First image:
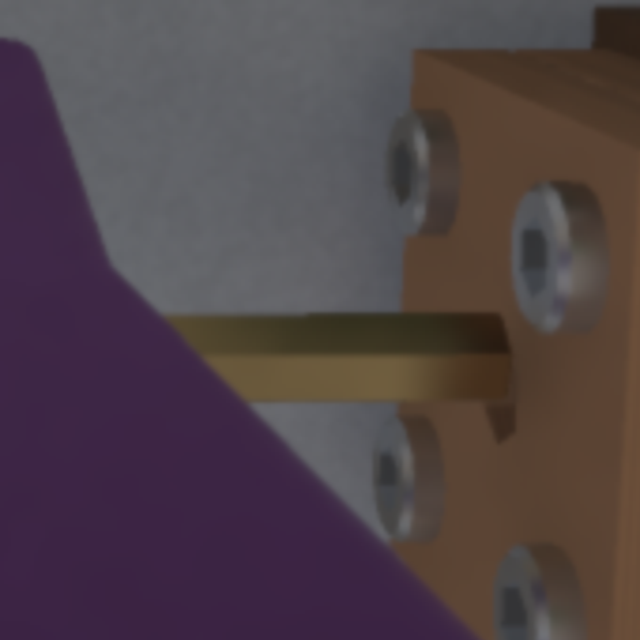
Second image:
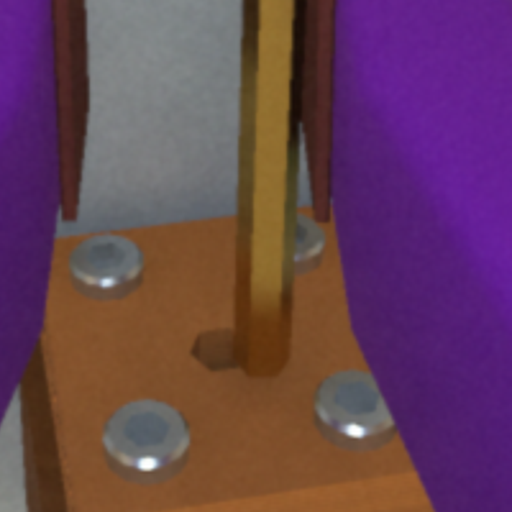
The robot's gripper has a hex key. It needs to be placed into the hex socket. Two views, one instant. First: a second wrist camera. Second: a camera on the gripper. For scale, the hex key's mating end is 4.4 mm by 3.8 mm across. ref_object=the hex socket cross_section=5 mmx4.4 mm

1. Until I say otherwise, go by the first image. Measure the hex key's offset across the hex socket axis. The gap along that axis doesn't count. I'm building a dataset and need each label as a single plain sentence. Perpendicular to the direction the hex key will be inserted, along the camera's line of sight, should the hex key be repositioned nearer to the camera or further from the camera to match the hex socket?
It should be repositioned further from the camera.
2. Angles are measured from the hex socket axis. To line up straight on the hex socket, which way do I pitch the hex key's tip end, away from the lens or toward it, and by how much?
Toward the lens, 2°
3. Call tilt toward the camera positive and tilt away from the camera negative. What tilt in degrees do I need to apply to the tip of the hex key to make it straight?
+2°
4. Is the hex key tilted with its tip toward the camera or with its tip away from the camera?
It's tilted 2° with its tip away from the camera.
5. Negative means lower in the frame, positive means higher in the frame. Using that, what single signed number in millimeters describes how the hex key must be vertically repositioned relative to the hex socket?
-1.6 mm
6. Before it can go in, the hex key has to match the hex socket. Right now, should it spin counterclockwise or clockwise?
counterclockwise
